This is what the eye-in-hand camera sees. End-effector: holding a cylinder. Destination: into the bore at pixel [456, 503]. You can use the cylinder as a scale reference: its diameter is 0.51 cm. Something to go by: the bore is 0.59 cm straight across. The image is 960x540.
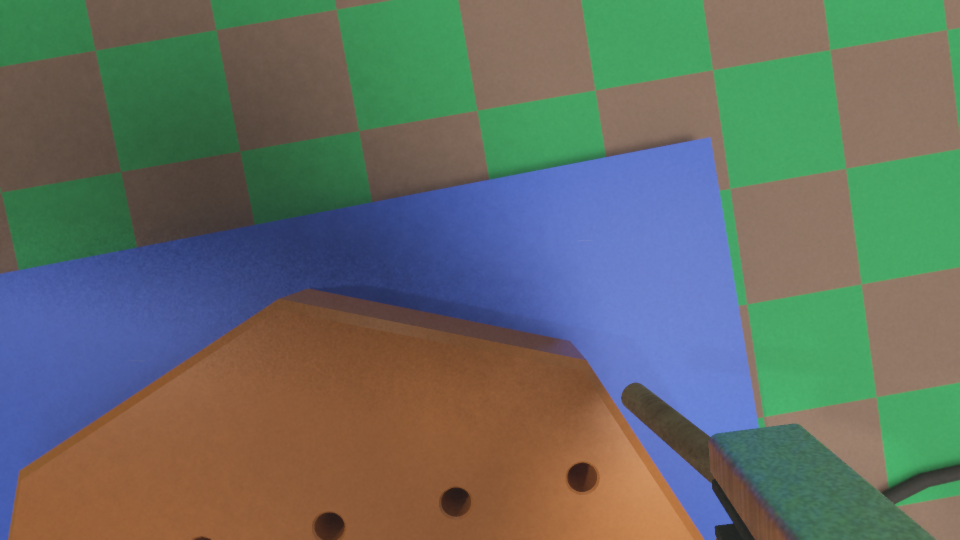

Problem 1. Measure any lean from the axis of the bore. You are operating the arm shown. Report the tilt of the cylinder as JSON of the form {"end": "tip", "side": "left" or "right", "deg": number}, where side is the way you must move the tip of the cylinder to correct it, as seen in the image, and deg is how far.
{"end": "tip", "side": "right", "deg": 10}
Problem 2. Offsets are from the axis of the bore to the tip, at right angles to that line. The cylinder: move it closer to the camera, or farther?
Farther
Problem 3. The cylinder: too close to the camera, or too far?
Too close
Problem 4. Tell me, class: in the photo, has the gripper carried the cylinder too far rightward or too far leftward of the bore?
It has carried it too far rightward.
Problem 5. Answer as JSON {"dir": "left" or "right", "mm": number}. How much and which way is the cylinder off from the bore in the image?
{"dir": "right", "mm": 38}
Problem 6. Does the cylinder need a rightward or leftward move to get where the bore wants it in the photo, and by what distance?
Leftward, 38 mm
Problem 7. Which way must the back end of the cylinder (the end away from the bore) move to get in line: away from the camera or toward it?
Toward it
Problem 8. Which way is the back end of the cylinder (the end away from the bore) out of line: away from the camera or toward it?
Away from the camera
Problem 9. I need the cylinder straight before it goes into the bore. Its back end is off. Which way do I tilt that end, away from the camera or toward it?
Toward the camera.
